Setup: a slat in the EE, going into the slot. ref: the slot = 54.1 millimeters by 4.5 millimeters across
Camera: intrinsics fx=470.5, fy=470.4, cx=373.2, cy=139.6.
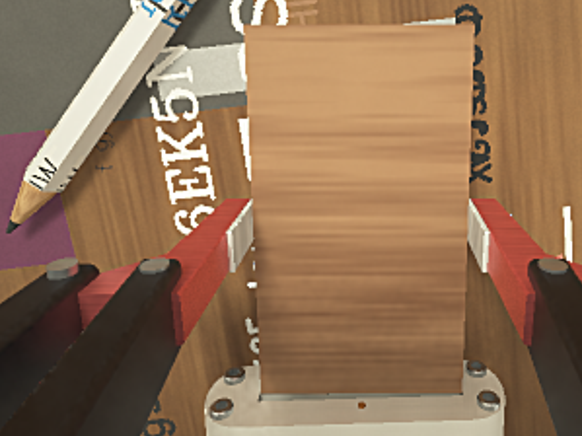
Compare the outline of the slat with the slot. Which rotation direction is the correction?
Counterclockwise

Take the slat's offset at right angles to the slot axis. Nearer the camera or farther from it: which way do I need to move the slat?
Farther from it.

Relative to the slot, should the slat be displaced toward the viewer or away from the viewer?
Away from the viewer

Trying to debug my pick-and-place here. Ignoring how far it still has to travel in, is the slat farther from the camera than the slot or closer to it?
Closer
